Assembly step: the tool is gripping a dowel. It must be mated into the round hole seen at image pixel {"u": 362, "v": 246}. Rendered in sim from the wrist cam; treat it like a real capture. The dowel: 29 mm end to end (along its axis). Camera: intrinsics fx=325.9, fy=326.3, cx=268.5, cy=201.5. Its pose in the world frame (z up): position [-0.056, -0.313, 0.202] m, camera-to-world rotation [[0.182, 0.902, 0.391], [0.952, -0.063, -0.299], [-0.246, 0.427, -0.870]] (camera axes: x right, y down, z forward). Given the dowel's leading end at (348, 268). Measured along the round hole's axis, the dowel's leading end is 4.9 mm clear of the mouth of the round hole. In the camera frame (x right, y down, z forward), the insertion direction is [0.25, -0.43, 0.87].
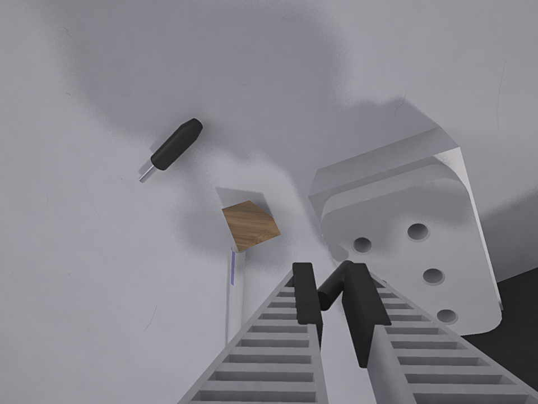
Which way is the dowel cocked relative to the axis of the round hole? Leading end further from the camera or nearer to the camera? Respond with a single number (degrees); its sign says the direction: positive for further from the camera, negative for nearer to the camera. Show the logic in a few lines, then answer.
Leading end at (348, 268)
20 mm back along its center line: (330, 289)
If it were straight, that would be at (346, 305)
The difference has a component of 11.6 px nearer to the camera
At about 2.39 px/mm, that's 11.6 / 2.39 = 4.9 mm
Its back end leans asin(4.9 / 20) = 14° that way, so its leading end points further from the camera
So: 14
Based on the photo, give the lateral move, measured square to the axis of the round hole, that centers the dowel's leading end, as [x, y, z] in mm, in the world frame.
[-6.6, 5.6, 0.0]
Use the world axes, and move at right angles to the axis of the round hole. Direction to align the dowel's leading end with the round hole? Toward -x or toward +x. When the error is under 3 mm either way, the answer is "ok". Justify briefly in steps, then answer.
Move to the right ≈ 4.9 mm, along [0.10, 1.00, 0.00]
Move further from the camera ≈ -7.1 mm, along [1.00, -0.10, 0.00]
x: 4.9 × 0.1 + -7.1 × 1.0 = -6.6 mm
So: -x
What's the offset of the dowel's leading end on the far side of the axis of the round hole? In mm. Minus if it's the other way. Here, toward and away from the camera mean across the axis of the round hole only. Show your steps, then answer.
Leading end at (348, 268), round hole at (362, 246)
Gap along the axis ≈ 4.9 mm
Pushed straight in, it lands at (348, 260)
Its miss has a component of 15.4 px further from the camera
Scale that way ≈ 2.17 px/mm
Offset = 15.4 / 2.17 = 7.1 mm
So: 7.1
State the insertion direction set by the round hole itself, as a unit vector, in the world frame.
[0.00, 0.00, -1.00]
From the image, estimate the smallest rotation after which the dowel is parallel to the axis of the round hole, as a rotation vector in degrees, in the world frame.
[-13, 16, 0]
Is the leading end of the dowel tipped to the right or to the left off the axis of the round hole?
right
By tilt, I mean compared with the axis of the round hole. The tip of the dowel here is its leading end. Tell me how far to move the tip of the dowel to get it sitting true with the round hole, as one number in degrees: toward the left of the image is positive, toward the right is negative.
15°
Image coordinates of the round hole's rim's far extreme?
(362, 253)
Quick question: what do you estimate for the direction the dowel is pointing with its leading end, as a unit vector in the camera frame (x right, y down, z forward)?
[0.50, -0.17, 0.85]
